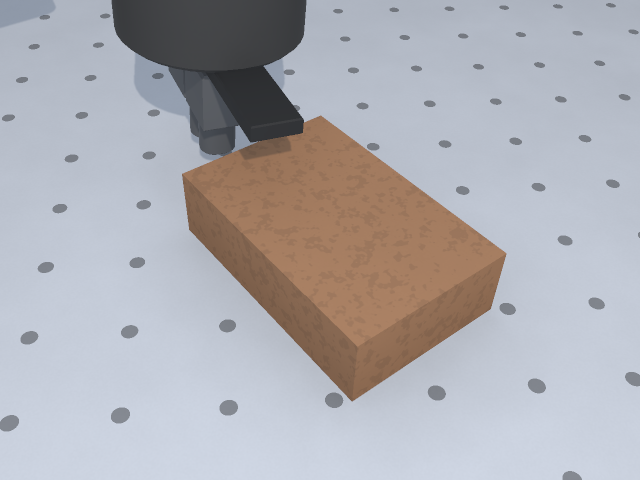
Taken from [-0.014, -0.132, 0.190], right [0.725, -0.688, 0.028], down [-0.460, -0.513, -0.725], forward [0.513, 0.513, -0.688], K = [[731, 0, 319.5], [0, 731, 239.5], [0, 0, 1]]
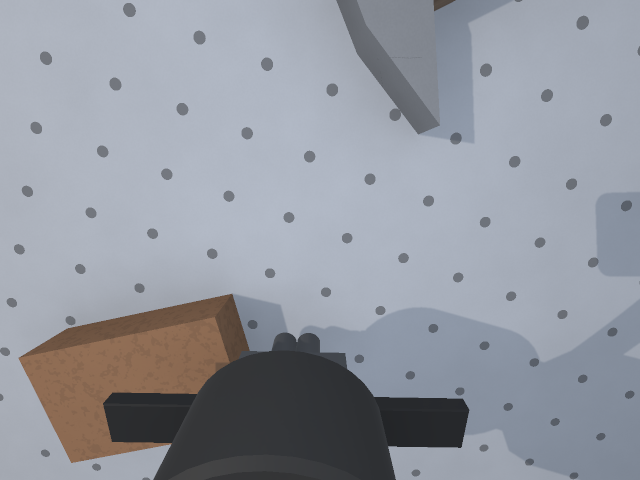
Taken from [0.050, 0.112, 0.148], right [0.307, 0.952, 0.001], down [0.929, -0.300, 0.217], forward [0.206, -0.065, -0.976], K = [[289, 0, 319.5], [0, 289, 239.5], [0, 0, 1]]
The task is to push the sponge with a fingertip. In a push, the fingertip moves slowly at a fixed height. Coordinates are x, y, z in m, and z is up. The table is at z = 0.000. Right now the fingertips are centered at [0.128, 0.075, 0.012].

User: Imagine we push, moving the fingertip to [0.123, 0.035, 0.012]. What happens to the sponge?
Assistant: It slides along with almost no turn.
